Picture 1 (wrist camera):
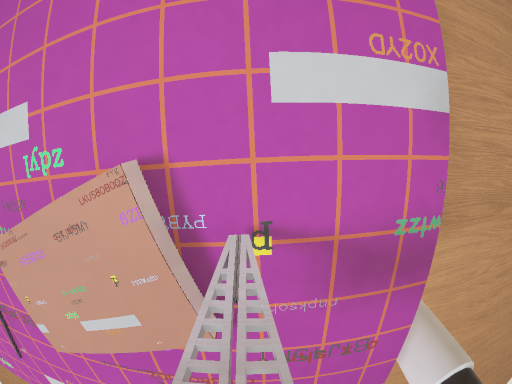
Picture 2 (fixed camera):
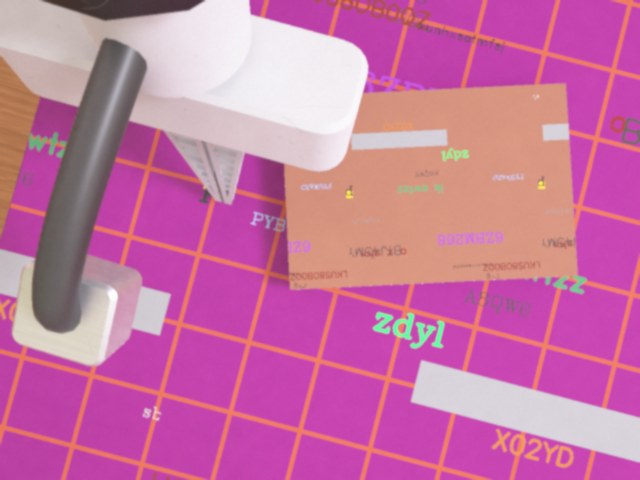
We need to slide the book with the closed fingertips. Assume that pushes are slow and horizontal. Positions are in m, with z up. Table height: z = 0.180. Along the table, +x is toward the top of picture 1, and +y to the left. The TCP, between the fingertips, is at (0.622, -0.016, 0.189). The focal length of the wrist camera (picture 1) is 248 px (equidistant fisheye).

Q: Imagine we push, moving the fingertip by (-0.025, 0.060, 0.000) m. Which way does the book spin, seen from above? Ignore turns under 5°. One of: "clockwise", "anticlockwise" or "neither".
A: neither
